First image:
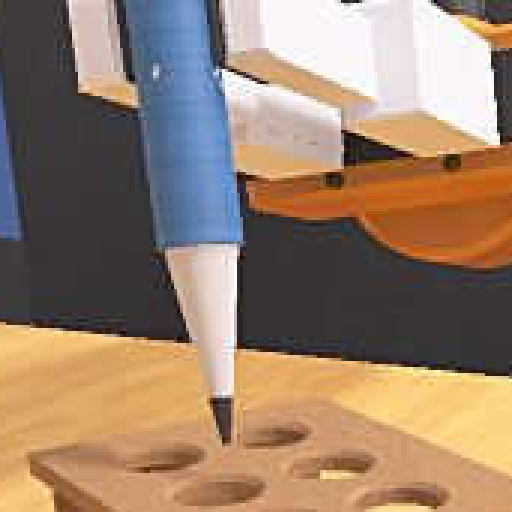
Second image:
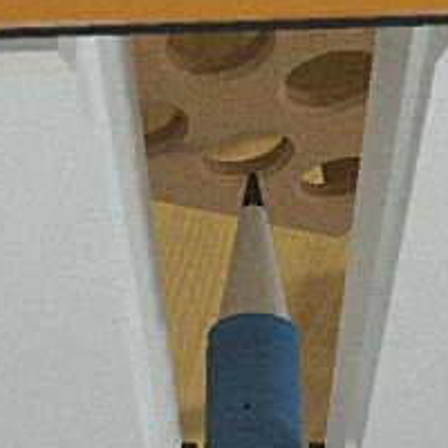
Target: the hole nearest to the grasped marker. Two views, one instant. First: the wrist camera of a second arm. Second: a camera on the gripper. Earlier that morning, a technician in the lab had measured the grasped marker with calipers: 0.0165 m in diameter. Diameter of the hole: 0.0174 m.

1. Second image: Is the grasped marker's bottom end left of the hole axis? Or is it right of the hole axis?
Right
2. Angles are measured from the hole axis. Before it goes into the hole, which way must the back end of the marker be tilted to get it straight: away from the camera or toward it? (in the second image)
The back end must be tilted 14° away from the camera.
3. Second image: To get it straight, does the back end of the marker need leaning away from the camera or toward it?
Away from the camera
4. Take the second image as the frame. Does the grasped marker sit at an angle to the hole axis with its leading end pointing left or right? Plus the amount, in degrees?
Right, 8°
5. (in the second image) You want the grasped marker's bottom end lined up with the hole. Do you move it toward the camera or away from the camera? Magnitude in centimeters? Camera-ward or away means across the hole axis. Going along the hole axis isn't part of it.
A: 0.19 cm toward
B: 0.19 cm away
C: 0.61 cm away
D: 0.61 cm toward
C
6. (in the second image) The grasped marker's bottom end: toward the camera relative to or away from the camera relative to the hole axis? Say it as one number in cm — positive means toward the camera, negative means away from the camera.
+0.61
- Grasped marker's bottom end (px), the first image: (226, 444)
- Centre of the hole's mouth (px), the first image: (215, 489)
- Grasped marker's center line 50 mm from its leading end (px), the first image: (192, 185)
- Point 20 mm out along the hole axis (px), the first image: (206, 390)
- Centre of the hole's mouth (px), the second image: (245, 158)
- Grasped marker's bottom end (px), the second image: (252, 175)
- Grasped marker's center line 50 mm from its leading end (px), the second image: (252, 396)
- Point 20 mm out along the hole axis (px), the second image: (261, 248)
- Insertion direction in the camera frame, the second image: [-0.14, -0.96, 0.25]
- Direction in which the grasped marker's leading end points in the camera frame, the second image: [0.03, -0.89, 0.45]
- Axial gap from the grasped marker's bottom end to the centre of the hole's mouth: 0.74 cm
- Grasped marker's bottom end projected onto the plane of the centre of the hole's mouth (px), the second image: (246, 141)
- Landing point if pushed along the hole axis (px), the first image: (229, 479)
